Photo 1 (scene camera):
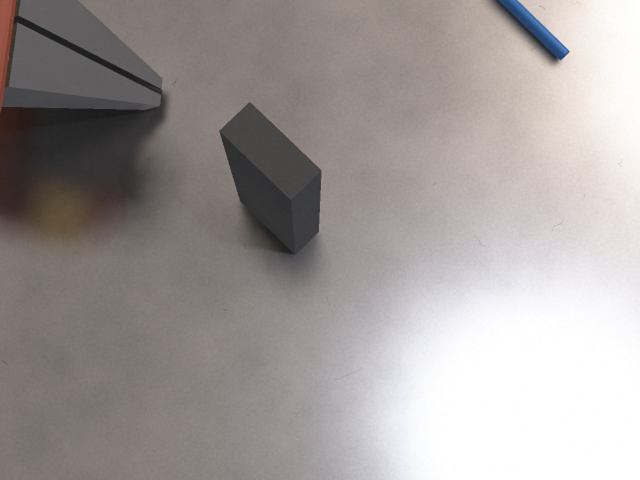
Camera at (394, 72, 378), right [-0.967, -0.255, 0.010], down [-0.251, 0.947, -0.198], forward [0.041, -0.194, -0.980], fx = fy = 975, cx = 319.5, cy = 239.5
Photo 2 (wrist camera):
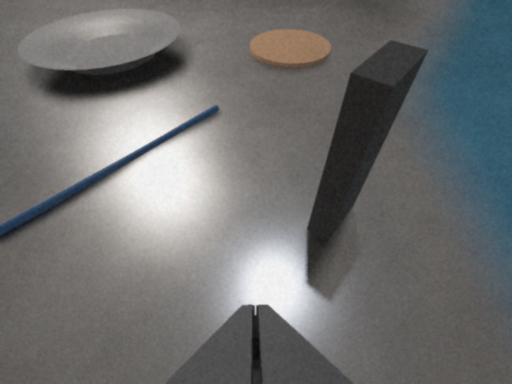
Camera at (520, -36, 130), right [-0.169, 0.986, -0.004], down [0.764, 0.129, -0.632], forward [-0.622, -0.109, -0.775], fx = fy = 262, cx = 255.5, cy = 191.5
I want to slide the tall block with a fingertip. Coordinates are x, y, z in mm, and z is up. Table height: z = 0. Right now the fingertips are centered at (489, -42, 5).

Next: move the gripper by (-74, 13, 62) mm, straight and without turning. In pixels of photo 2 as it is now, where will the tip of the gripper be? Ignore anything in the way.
(313, 100)

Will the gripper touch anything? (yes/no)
yes
